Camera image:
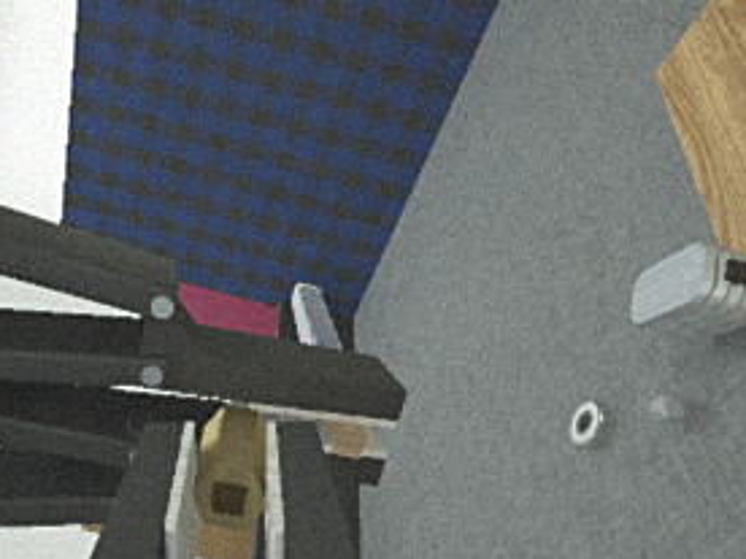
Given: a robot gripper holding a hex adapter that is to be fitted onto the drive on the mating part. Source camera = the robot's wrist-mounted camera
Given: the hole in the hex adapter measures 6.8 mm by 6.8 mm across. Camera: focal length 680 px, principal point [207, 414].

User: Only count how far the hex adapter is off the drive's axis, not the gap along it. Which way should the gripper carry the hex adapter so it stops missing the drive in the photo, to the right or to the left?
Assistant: It should carry it to the right.

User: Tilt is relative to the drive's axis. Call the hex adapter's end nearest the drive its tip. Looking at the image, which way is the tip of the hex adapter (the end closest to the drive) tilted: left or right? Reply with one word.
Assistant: right

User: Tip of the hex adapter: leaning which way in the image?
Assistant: Right

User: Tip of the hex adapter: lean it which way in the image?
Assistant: Left

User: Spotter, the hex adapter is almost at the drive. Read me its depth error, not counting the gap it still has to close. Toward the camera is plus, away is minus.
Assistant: +7 mm

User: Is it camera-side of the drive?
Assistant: Yes.

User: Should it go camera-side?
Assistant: No.
